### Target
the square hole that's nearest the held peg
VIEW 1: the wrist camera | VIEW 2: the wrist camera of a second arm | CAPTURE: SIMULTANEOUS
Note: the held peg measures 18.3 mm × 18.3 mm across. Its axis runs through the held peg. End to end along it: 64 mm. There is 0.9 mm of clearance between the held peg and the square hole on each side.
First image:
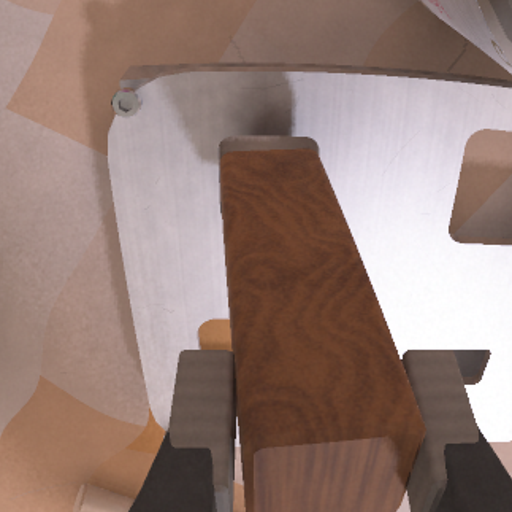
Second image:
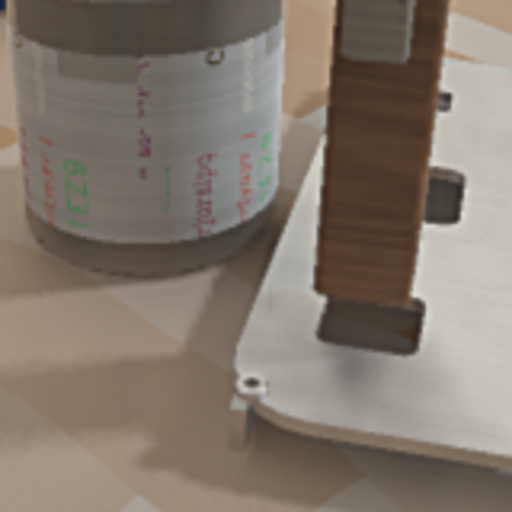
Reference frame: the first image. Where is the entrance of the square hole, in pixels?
(268, 181)
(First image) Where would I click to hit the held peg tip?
(269, 191)
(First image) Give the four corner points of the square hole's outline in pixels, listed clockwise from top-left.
(217, 135), (320, 137), (314, 223), (220, 222)
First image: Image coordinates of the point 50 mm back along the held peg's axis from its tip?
(311, 388)
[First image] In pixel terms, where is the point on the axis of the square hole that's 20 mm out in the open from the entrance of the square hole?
(269, 233)
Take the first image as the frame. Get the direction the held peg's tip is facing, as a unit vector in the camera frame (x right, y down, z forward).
[-0.09, -0.65, 0.75]
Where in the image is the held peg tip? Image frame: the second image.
(365, 281)
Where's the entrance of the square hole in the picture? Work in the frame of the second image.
(372, 319)
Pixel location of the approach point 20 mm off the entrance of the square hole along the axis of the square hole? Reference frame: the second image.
(381, 232)
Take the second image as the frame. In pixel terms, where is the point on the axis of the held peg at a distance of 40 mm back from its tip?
(386, 83)
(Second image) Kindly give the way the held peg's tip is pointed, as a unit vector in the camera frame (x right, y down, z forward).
[-0.06, 0.79, 0.61]
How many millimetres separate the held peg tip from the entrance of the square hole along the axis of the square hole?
8.6 mm
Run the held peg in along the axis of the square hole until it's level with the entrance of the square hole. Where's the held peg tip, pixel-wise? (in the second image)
(361, 317)
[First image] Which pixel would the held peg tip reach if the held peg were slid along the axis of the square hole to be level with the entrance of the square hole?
(268, 172)
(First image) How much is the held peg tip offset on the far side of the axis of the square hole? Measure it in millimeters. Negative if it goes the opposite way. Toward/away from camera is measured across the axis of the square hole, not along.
-2.1
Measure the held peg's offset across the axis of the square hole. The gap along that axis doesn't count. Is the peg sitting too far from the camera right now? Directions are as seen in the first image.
No
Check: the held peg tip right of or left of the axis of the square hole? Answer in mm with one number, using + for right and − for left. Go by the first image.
+0.2
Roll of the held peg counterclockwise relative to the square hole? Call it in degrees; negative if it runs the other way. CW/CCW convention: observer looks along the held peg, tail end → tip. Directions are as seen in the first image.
+0.5
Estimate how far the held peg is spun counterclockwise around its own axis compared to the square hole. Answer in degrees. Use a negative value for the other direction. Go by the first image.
+0.5
